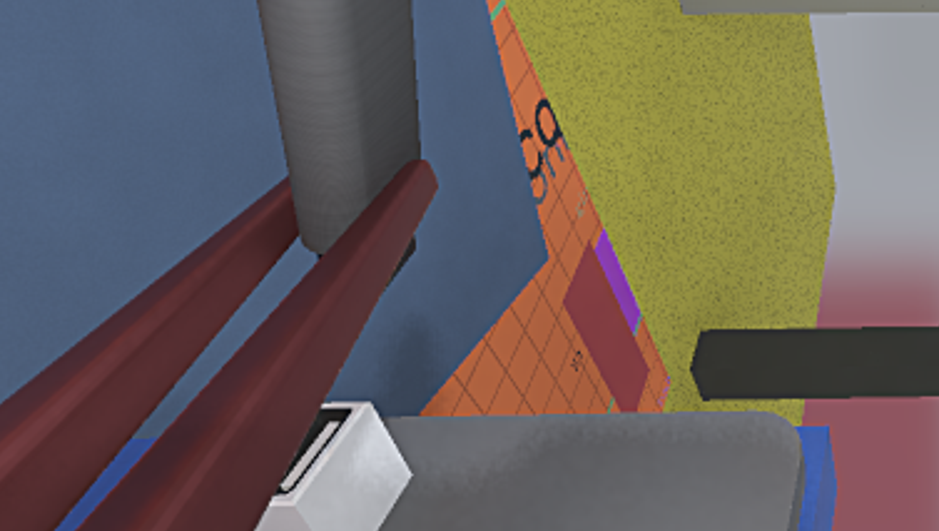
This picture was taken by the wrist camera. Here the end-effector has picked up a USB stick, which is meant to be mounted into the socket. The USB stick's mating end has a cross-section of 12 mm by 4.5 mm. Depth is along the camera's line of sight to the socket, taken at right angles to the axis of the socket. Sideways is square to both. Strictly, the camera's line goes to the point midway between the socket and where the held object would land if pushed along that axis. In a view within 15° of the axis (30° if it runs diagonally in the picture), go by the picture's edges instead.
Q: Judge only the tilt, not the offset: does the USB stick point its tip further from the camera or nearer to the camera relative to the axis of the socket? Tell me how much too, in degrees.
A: further, 17°

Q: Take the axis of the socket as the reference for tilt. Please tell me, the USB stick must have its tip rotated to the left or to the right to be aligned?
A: To the right.

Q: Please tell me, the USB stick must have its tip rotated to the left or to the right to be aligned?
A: To the right.

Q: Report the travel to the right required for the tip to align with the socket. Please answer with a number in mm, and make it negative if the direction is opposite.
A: -14.9

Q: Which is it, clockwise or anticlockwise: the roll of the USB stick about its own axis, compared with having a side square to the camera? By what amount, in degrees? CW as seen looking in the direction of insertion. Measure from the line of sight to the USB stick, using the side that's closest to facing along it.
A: clockwise, 32°
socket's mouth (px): (301, 449)
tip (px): (373, 278)
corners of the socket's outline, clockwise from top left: (313, 410), (350, 410), (288, 491), (247, 492)
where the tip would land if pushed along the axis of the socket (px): (428, 386)
